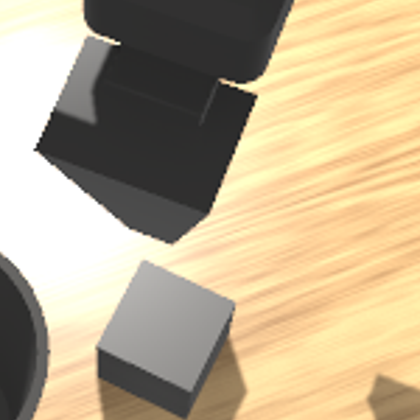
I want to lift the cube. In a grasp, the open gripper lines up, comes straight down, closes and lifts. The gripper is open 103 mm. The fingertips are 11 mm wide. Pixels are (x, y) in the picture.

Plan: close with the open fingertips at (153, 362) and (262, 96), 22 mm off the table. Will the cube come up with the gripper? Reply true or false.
false
